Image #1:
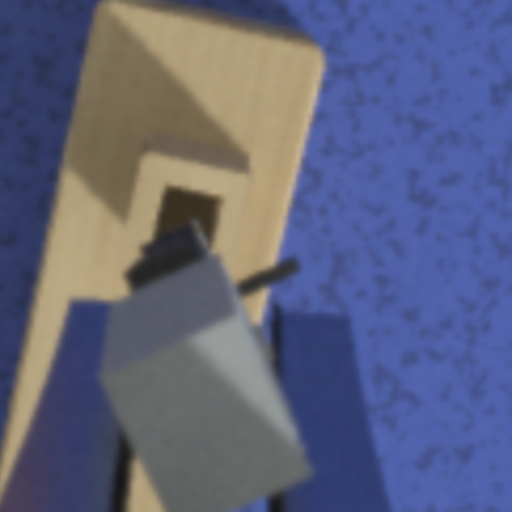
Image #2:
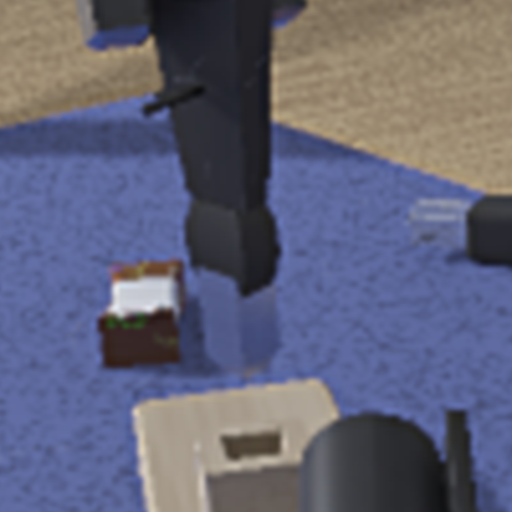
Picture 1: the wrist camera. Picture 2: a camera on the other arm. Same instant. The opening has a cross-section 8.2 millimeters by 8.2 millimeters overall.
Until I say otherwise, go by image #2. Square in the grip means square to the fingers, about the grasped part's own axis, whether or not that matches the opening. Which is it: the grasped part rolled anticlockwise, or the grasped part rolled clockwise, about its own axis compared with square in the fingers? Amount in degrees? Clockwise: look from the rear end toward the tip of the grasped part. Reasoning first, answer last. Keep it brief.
Across its tip, its midline runs from [234, 374] to [256, 362]
Square in the fingers, that would run from [230, 372] to [260, 365]
So it's rolled about 28° anticlockwise
Final answer: Anticlockwise, 28 degrees
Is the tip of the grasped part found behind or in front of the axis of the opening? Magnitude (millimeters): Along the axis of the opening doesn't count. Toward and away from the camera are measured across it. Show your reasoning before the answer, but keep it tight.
Image #2: tip at [245, 368], opening at [254, 444]
Image #1: tip at [181, 253], opening at [186, 219]
Let g be the gap along the axis, d the offset away from image #2's camera, and s the offset to the right in image #2
s ≈ -0.2 mm
In image #2 it looks 10.4 mm out along the axis: 0.92 g + 0.4 d = 10.4
In image #1 it looks 4.5 mm out along the axis: 0.22 g + 0.94 d - 0.24 s = 4.5
Solving: g = 10.3 mm, d = 2.3 mm
Final answer: Behind, 2.3 mm
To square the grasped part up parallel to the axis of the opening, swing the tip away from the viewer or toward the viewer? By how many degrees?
Toward, 6 degrees
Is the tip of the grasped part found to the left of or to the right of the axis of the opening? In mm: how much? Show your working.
Tip at [245, 368], opening at [254, 444]
Gap along the axis ≈ 10.4 mm
Pushed straight in, it lands at [252, 438]
Its miss has a component of 1.2 px to the left
Scale that way ≈ 7.24 px/mm
Offset = 1.2 / 7.24 = 0.2 mm
Final answer: Left, 0.2 mm
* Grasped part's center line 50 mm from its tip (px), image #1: [192, 329]
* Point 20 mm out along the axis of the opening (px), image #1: [185, 254]
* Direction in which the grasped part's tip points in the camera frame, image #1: [-0.05, -0.11, 0.99]
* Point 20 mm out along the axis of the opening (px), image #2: [240, 307]
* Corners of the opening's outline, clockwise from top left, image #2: [221, 437], [279, 429], [287, 452], [227, 460]
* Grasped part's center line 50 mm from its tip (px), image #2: [209, 17]
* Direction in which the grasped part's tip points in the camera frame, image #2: [0.07, 0.83, 0.55]
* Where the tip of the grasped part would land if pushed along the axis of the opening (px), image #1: [183, 234]
